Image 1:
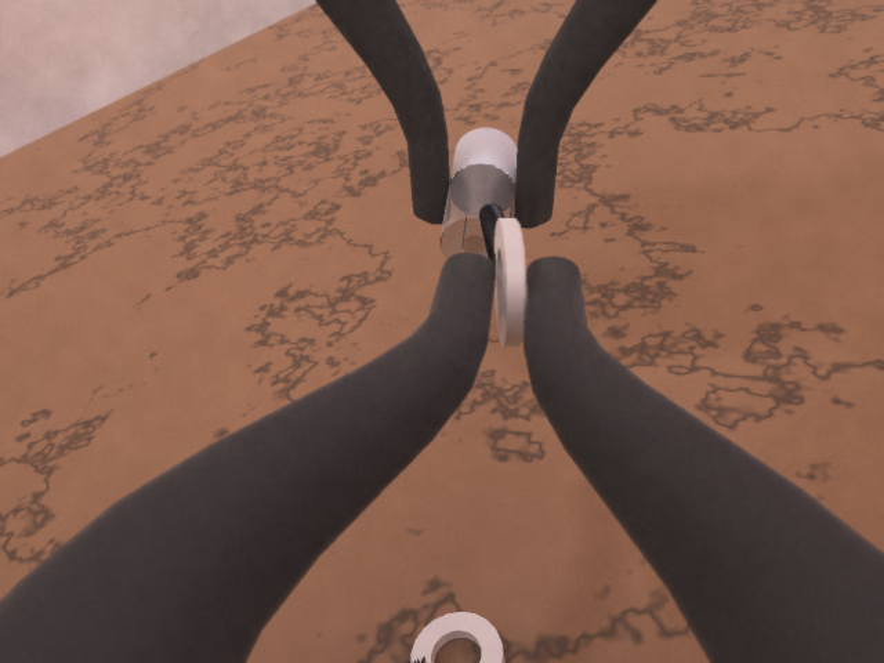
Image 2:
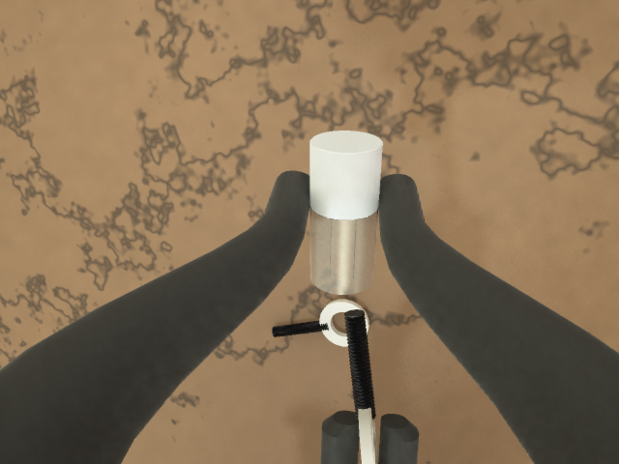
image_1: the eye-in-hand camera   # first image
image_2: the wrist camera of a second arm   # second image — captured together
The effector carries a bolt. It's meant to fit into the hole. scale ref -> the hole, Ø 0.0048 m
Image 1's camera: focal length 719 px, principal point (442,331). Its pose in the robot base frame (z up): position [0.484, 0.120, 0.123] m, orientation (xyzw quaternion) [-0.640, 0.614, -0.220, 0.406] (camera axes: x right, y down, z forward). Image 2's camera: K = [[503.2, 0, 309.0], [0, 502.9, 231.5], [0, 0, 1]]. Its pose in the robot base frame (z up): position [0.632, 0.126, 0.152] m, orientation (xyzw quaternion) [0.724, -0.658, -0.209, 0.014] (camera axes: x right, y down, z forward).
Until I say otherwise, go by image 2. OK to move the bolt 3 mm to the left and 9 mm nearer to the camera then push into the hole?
No. That move goes the wrong way. Tilt the bolt's tail end 8.5 deg to the left and 18.6 deg further from the camera, pivoting on its tip. Shift the bolt 3 mm to the left and 9 mm further from the camera. Then push it straight in.
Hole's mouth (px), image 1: (475,246)
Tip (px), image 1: (490,214)
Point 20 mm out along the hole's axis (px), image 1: (465,329)
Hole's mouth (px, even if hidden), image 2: (341,276)
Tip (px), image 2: (354,312)
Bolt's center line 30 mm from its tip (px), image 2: (370,459)
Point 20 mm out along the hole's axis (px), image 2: (339,352)
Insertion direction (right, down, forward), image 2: [0.00, -0.88, -0.47]
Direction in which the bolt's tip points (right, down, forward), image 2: [-0.12, -0.98, -0.16]
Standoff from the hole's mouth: 2 mm
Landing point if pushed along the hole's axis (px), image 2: (354,303)
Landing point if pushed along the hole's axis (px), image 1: (491,206)
